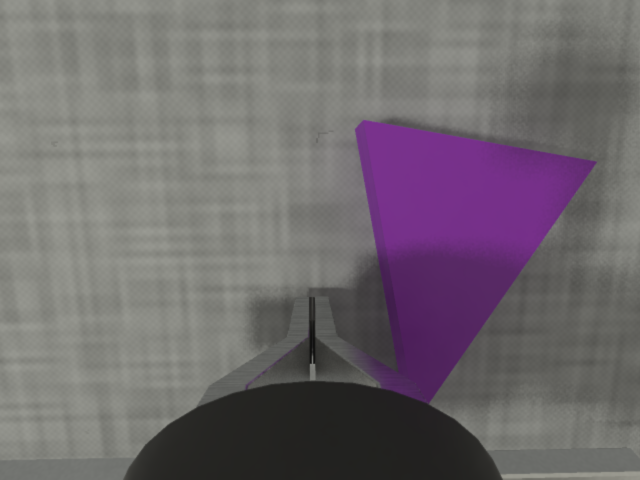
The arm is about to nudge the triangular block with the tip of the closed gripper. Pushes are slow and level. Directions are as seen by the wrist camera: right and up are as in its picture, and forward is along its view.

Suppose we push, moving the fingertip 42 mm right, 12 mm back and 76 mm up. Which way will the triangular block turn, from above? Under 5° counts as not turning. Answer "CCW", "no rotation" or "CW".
CW

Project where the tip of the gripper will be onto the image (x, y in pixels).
(431, 106)

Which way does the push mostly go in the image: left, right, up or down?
up

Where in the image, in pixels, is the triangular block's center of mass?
(445, 237)
